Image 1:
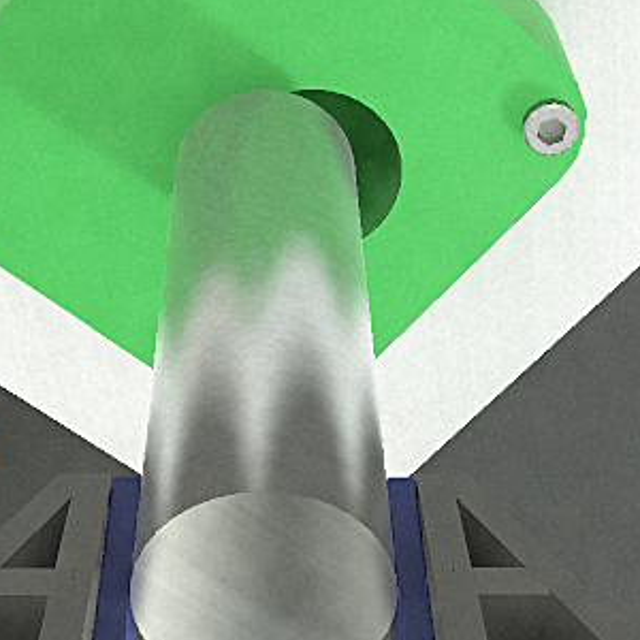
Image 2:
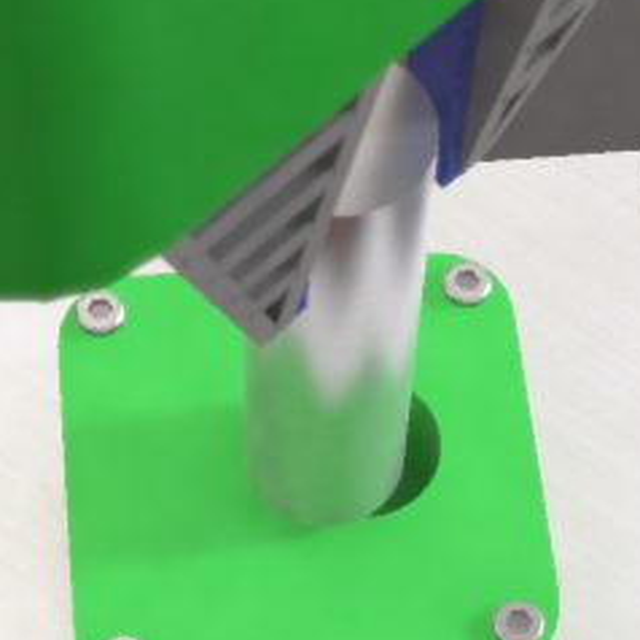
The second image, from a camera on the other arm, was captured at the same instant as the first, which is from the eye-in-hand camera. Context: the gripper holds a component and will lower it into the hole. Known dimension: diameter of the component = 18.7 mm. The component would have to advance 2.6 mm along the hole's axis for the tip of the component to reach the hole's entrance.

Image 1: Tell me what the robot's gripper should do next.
Move the component 5 mm right and 1 mm to the far side. Then slide it straight in.
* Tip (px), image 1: (265, 173)
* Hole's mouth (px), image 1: (312, 174)
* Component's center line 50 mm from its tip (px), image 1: (264, 457)
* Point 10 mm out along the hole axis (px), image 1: (314, 218)
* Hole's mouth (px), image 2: (360, 444)
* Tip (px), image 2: (324, 454)
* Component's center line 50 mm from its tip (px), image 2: (334, 225)
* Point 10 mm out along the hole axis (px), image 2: (363, 404)
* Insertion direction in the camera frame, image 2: [-0.03, 0.46, 0.89]
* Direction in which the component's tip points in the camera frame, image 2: [-0.03, 0.46, 0.89]
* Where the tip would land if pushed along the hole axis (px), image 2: (323, 464)
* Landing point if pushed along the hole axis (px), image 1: (265, 162)
